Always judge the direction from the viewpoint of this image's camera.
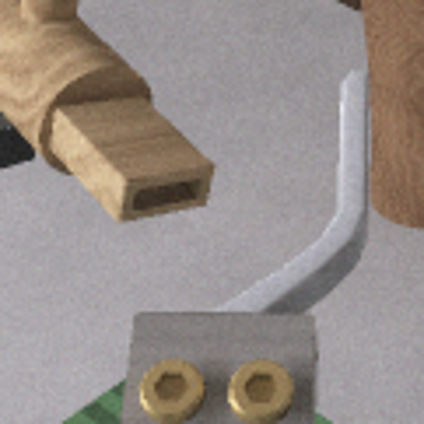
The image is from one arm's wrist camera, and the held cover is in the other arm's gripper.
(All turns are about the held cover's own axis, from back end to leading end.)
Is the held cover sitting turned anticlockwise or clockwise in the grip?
clockwise
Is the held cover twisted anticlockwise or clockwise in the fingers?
clockwise
